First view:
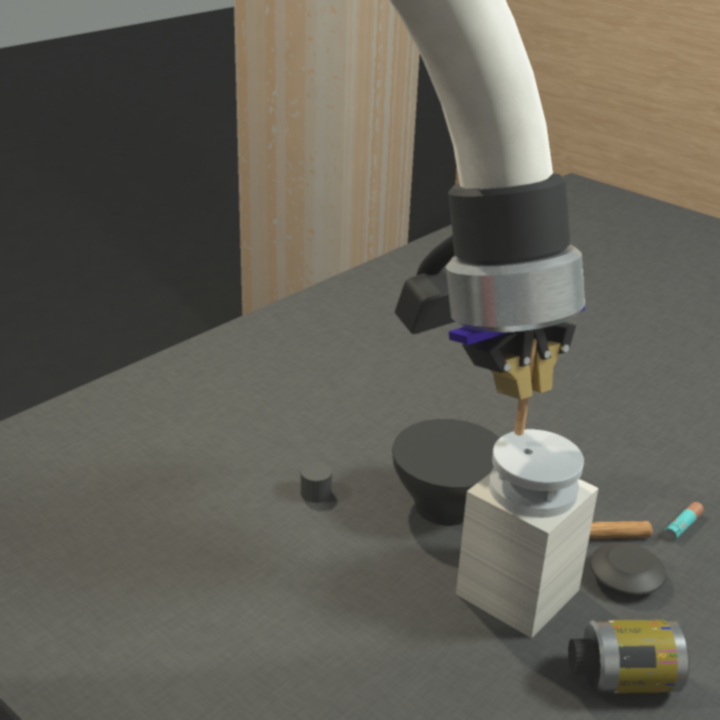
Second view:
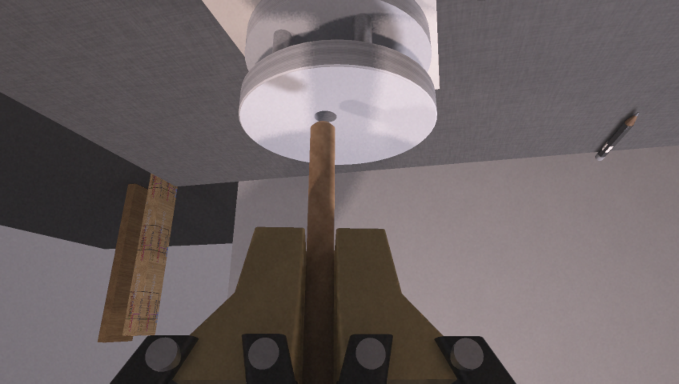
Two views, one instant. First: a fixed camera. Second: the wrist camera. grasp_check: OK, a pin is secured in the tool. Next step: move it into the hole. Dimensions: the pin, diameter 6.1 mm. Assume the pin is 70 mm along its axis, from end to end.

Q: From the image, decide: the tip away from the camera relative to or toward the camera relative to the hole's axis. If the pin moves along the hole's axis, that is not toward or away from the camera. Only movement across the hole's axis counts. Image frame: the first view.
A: Away
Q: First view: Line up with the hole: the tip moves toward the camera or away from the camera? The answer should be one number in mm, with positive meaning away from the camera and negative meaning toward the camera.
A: -6.5
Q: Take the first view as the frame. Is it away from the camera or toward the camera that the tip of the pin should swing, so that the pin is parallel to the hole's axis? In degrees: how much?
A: 0 degrees
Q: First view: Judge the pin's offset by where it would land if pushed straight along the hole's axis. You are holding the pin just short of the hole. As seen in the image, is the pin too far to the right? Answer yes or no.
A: No
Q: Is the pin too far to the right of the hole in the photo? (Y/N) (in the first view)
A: N
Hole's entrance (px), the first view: (527, 451)
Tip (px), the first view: (518, 433)
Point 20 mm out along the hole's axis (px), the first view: (531, 425)
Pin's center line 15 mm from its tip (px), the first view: (521, 414)
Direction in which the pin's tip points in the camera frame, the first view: [-0.04, 0.86, 0.51]
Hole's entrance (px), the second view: (325, 116)
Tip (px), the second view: (322, 125)
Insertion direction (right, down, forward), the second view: [0.00, -0.95, 0.33]
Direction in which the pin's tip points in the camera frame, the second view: [0.00, -0.95, 0.33]
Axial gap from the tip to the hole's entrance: 8.0 mm
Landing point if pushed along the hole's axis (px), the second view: (323, 97)
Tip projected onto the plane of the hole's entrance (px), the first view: (517, 444)
